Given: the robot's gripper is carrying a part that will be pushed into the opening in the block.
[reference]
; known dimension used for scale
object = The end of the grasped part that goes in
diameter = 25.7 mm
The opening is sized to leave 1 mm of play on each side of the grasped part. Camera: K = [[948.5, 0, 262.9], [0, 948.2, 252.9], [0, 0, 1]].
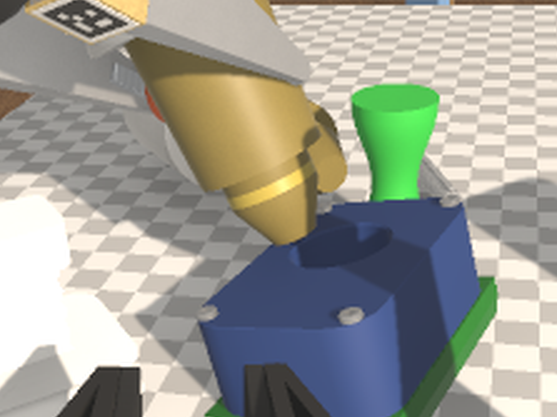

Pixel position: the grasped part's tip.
(295, 235)

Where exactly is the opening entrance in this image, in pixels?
(340, 244)

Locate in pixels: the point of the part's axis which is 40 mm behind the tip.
(234, 103)

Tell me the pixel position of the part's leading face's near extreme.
(295, 240)

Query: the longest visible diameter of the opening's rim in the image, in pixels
102 px

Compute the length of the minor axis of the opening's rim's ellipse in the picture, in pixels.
37 px

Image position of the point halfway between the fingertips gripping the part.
(239, 92)

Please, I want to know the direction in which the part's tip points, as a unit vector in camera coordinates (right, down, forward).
[0.42, 0.88, 0.23]

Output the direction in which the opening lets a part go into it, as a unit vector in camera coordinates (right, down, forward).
[0.26, 0.90, 0.35]

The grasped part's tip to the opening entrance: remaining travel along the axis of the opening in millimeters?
3 mm

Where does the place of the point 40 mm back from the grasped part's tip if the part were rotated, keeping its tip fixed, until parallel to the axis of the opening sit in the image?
(258, 97)

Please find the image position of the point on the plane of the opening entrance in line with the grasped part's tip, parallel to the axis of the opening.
(297, 245)

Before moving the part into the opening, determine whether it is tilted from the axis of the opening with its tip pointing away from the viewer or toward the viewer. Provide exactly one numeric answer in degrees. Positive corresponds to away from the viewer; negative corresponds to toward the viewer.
-7

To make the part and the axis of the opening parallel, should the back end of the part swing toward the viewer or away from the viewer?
Toward

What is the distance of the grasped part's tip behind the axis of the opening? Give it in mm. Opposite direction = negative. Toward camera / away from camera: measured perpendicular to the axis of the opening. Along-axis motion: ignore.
7

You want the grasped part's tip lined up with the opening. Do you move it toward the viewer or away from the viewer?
Toward
